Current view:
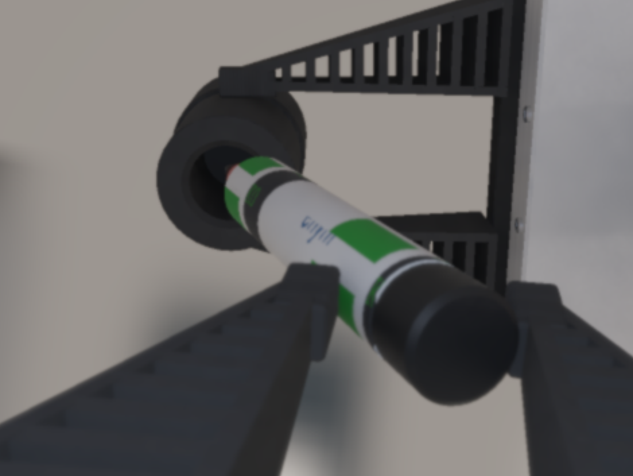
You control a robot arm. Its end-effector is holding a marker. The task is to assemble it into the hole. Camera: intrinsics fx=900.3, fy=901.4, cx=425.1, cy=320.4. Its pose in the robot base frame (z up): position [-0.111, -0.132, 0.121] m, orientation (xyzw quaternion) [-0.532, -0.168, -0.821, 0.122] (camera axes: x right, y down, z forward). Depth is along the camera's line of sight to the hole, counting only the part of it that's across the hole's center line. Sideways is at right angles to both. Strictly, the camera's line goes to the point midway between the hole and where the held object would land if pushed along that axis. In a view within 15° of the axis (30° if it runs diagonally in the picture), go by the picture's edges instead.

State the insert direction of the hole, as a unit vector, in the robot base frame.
[0.65, 0.74, 0.19]
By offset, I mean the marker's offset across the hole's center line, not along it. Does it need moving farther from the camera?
Yes.
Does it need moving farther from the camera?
Yes.
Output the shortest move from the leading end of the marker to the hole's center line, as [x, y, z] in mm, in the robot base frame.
[4.9, -4.4, 0.5]
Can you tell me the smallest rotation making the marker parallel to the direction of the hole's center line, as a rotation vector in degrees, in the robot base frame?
[11, -12, 8]
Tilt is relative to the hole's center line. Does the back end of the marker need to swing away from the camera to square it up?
Yes
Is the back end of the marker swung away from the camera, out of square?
No
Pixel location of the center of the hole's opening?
x=227, y=185
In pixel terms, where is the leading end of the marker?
x=228, y=168
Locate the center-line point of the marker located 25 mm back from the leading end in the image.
x=251, y=186
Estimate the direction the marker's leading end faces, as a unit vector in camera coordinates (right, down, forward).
[-0.41, -0.32, 0.85]
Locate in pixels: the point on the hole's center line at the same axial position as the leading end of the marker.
x=225, y=192
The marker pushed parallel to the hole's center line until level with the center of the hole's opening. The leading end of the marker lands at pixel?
x=230, y=161
